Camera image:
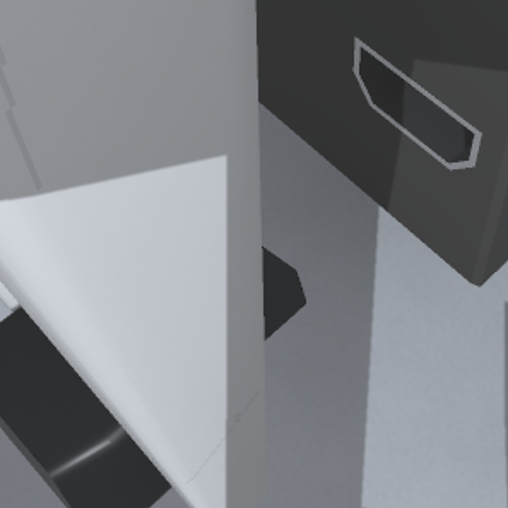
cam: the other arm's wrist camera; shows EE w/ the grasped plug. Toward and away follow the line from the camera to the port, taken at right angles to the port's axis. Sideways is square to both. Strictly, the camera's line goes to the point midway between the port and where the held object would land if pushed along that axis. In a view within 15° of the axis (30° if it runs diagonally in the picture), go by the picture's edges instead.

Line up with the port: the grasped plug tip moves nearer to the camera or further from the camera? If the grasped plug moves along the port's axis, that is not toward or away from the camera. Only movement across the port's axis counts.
nearer

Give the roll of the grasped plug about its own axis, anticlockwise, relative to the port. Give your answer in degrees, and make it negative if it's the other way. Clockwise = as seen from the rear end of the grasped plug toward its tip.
18

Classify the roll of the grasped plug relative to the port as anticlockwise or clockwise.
anticlockwise
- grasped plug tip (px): [253, 258]
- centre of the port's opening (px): [412, 111]
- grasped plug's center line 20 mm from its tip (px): [120, 370]
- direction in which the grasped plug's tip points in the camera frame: [0.72, -0.54, 0.44]
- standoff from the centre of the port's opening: 27 mm
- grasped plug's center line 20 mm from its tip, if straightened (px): [119, 370]
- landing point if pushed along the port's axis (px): [410, 128]
